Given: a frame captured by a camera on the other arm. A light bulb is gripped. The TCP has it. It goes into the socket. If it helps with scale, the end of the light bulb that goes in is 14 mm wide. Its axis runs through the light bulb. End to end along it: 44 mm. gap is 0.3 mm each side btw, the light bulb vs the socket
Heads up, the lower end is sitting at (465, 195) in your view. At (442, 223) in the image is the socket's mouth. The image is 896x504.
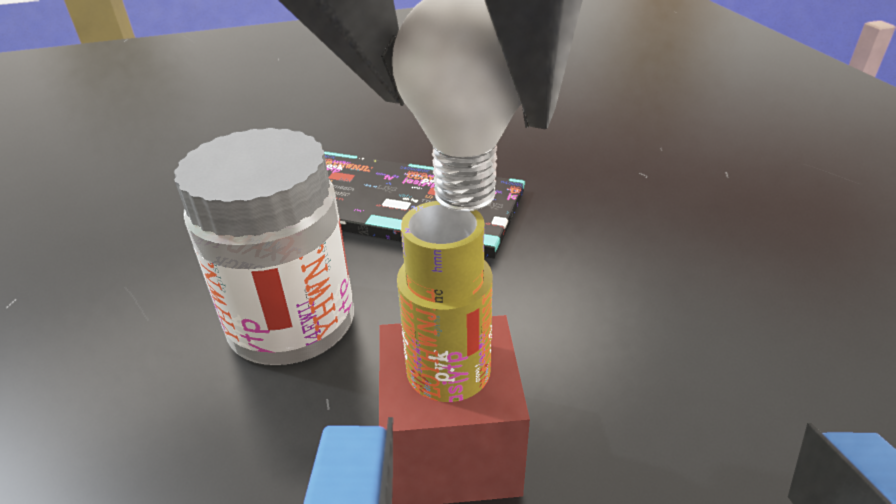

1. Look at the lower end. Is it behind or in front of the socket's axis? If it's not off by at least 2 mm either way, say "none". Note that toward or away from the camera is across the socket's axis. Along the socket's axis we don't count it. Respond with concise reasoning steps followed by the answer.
Lower end at (465, 195), socket at (442, 223)
Gap along the axis ≈ 0.9 mm
Pushed straight in, it lands at (465, 199)
Its miss has a component of 23.6 px away from the viewer
Scale that way ≈ 2.54 px/mm
Offset = 23.6 / 2.54 = 9.3 mm
Final answer: behind
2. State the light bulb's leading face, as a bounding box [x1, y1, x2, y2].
[435, 180, 494, 212]
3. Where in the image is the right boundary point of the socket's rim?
(476, 222)
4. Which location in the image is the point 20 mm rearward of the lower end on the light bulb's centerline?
(464, 114)
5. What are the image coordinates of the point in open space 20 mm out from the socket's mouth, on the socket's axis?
(439, 139)
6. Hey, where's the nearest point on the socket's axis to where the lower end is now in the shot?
(442, 219)
